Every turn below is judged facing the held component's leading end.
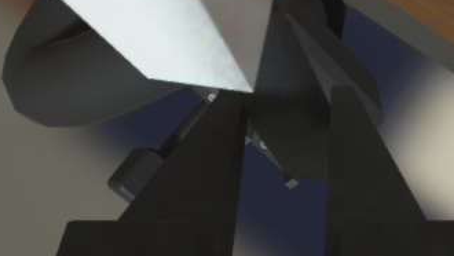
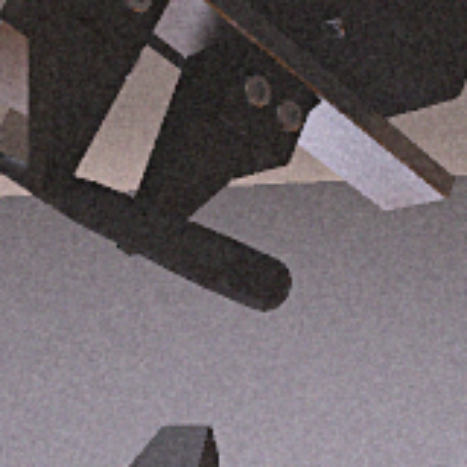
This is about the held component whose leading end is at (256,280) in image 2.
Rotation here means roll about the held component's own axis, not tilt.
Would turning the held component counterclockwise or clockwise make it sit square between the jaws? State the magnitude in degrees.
clockwise, 8 deg
